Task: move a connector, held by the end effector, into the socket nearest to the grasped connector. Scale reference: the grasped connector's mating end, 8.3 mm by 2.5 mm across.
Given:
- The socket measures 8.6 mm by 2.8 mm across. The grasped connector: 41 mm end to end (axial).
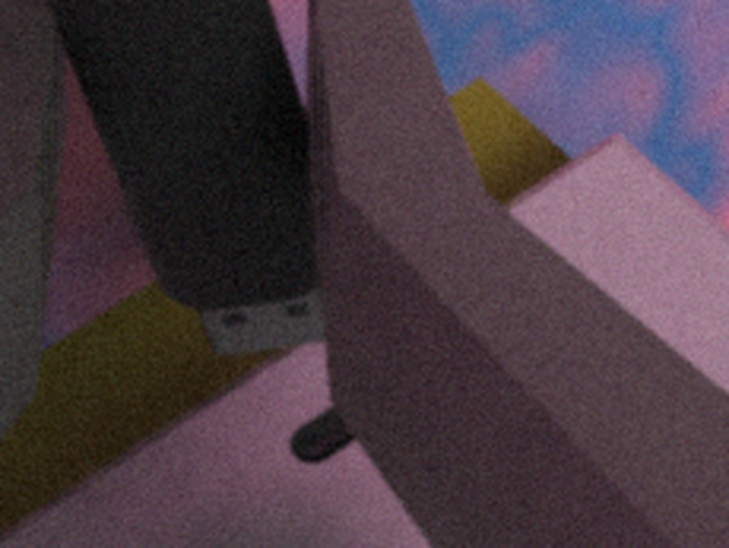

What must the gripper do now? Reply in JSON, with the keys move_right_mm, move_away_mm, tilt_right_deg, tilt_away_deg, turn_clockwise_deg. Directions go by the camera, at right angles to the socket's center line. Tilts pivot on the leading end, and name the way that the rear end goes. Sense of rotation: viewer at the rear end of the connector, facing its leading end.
{"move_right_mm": 3.7, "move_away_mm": 0.9, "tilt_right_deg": 9, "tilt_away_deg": -4, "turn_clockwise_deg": -36}
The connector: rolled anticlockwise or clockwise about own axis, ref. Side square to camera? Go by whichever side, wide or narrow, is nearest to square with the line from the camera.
clockwise
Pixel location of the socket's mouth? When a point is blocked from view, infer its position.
(350, 418)
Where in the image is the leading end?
(278, 333)
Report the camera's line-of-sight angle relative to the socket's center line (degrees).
34°
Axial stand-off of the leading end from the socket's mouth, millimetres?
10.4 mm
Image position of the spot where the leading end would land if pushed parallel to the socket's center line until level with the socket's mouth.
(291, 435)
